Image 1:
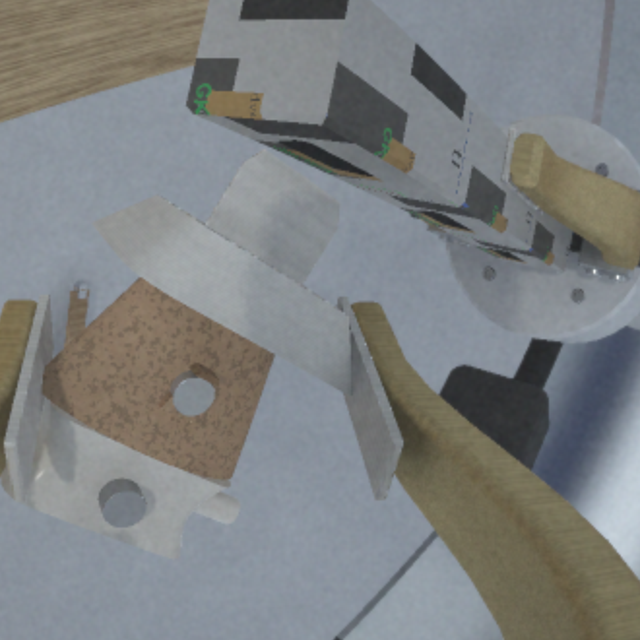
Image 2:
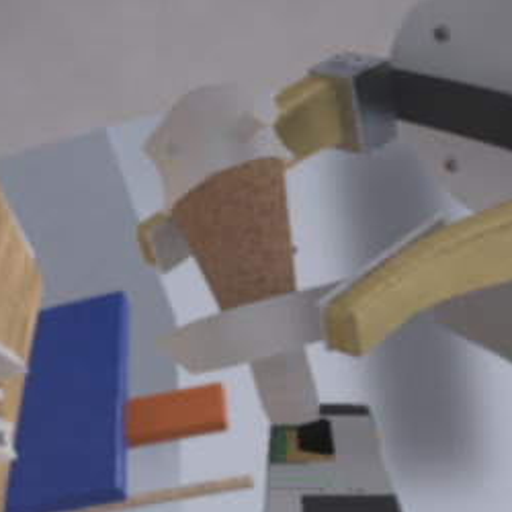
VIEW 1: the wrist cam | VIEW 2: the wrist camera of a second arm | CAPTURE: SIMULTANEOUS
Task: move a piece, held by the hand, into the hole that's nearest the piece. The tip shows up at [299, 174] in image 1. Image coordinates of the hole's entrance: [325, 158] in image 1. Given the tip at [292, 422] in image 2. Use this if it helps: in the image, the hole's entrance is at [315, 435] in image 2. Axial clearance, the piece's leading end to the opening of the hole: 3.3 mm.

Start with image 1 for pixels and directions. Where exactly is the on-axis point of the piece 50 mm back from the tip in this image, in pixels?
[145, 418]

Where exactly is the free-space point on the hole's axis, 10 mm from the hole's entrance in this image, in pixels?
[313, 216]

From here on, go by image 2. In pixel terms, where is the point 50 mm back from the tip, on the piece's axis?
[227, 200]

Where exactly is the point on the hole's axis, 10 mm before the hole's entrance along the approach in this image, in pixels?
[315, 391]

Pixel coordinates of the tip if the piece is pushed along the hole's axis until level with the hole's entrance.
[292, 436]

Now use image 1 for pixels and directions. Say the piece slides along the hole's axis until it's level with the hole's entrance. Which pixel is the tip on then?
[303, 156]

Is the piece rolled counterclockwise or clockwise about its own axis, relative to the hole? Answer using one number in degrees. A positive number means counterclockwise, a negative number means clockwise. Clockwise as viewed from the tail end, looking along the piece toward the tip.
27.4

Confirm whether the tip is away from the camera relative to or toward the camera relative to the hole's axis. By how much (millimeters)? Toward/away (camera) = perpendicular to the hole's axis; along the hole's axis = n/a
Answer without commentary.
away, 3 mm

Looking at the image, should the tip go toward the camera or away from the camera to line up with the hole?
toward

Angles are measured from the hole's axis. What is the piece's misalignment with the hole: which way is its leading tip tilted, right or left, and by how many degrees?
Right, 19.0 degrees

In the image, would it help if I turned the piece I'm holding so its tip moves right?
No
